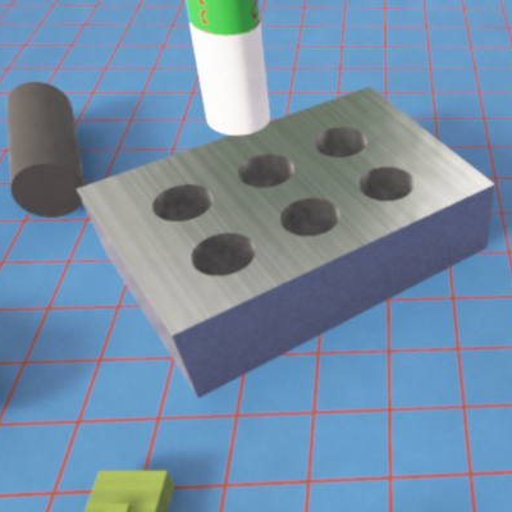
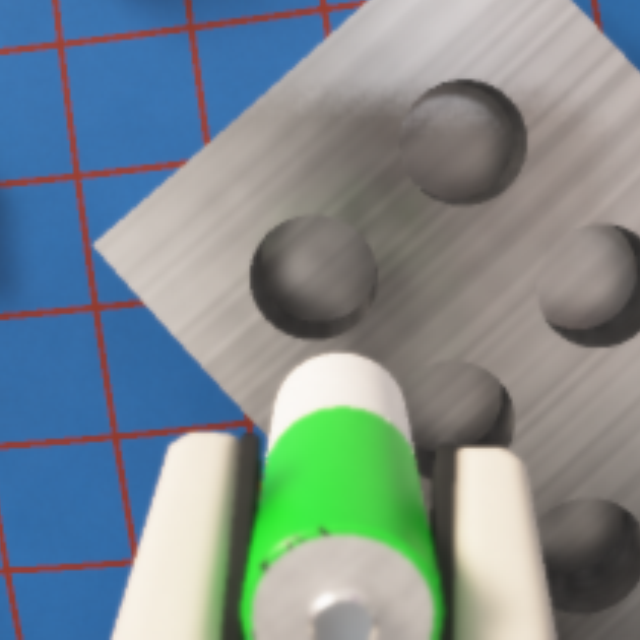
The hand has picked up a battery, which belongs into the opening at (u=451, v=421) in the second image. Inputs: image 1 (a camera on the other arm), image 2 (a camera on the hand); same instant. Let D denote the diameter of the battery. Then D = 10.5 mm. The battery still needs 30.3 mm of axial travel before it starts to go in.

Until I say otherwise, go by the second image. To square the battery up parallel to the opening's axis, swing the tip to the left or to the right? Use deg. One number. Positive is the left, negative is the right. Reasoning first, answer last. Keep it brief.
Tip at (340, 414)
30 mm back along its center line: (341, 533)
If it were straight, that would be at (331, 502)
The difference has a component of 9.7 px to the right
At about 16.47 px/mm, that's 9.7 / 16.47 = 0.6 mm
Its rear end leans asin(0.6 / 30) = 1° that way, so its tip points to the left
Answer: -1
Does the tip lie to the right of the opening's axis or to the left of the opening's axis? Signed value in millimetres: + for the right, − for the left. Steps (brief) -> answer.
Tip at (340, 414), opening at (451, 421)
Gap along the axis ≈ 30.3 mm
Pushed straight in, it lands at (345, 358)
Its miss has a component of 105.8 px to the left
Scale that way ≈ 10.03 px/mm
Offset = 105.8 / 10.03 = 10.5 mm
Answer: -10.5
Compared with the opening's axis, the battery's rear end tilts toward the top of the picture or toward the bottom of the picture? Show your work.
Tip at (340, 414)
30 mm back along its center line: (341, 533)
If it were straight, that would be at (331, 502)
The difference has a component of 30.9 px toward the bottom of the picture
At about 15.22 px/mm, that's 30.9 / 15.22 = 2.0 mm
Its rear end leans asin(2.0 / 30) = 4° that way, so its tip points toward the top of the picture
Answer: Down
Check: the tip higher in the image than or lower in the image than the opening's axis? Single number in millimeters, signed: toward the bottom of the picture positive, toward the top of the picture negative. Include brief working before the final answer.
Tip at (340, 414), opening at (451, 421)
Gap along the axis ≈ 30.3 mm
Pushed straight in, it lands at (345, 358)
Its miss has a component of 63.8 px toward the top of the picture
Scale that way ≈ 9.57 px/mm
Offset = 63.8 / 9.57 = 6.7 mm
Answer: -6.7
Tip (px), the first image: (239, 119)
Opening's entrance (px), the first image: (310, 216)
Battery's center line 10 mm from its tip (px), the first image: (231, 66)
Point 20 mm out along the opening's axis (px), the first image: (298, 138)
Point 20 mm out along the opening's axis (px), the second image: (463, 464)
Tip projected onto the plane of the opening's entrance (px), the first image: (267, 246)
